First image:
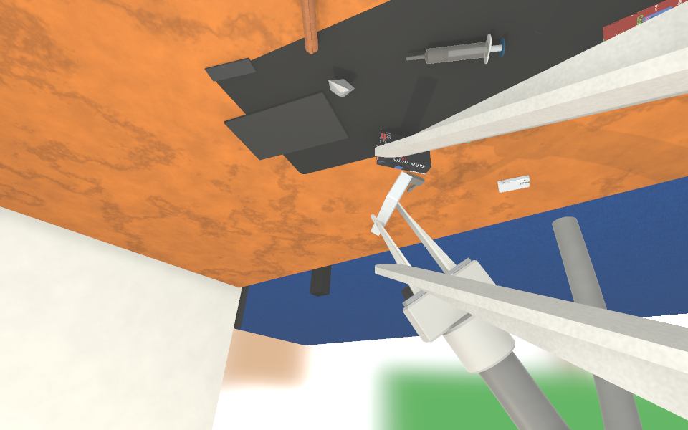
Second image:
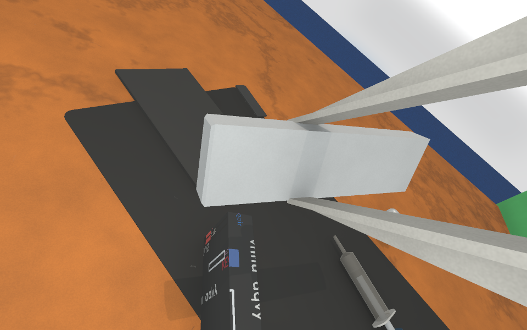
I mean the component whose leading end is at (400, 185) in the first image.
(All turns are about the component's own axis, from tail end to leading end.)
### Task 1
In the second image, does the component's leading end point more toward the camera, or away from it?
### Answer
Away

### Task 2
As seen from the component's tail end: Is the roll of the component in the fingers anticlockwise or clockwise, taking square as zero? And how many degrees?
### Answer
Clockwise, 26 degrees
